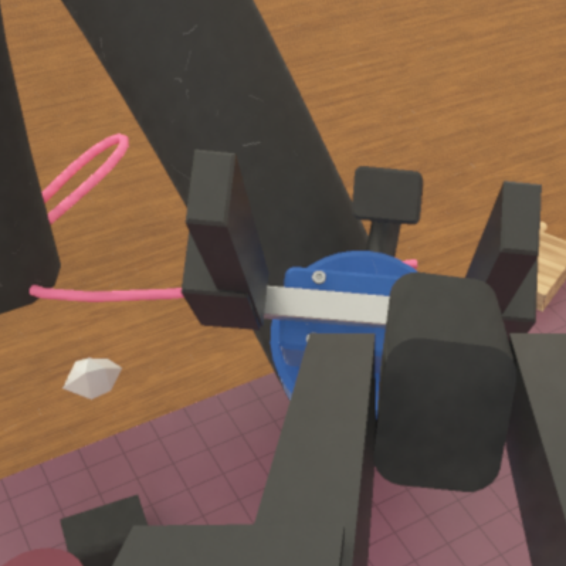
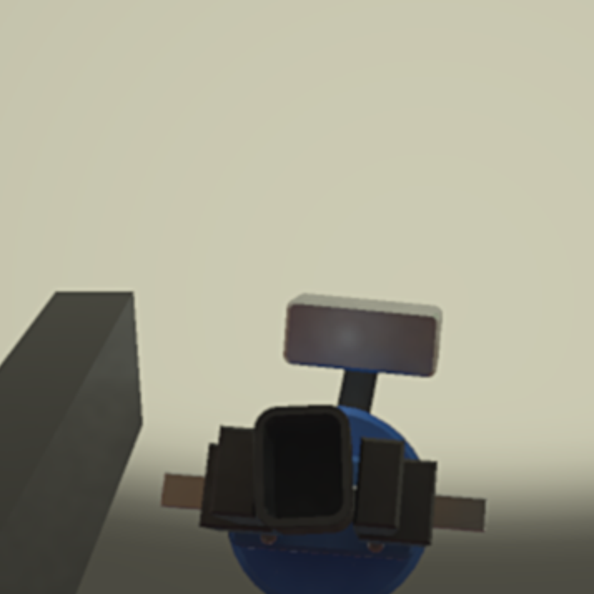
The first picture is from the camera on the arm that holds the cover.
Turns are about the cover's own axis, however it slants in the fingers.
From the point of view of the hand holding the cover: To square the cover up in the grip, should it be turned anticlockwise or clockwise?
anticlockwise
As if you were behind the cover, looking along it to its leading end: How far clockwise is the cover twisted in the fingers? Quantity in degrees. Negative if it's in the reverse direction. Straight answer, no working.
7
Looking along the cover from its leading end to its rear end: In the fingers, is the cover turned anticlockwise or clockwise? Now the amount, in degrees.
7 degrees anticlockwise
